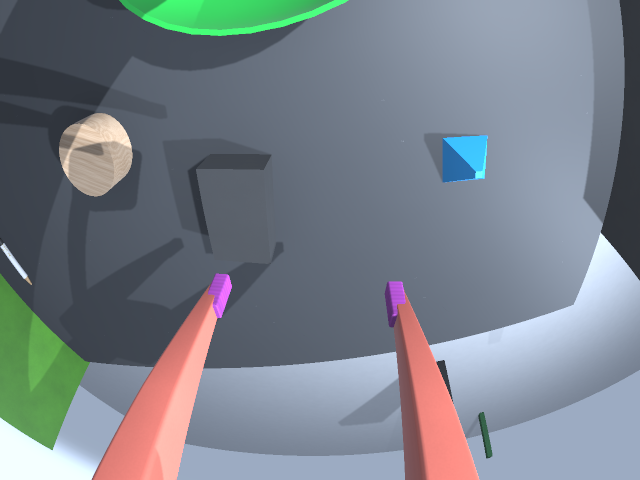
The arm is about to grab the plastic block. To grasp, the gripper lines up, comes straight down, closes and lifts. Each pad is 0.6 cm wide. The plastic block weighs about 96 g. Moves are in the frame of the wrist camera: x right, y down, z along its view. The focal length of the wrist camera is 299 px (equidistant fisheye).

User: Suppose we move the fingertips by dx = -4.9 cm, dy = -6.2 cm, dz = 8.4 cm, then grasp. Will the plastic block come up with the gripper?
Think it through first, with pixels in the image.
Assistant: Open fingertips: (204, 185) and (294, 185)
Their height above the table: 0.5 cm
Way in: clear.
The fingers overlap it by 2.2 cm from their tips.
Width at the pads: 4.8 cm
Once gripped, the pads press on it head-on.
Weight: about 96 g
Center of mass: (240, 210), 1.7 cm horizontally from the middle of where it's gripped
The pads can hold that.
Answer: Yes
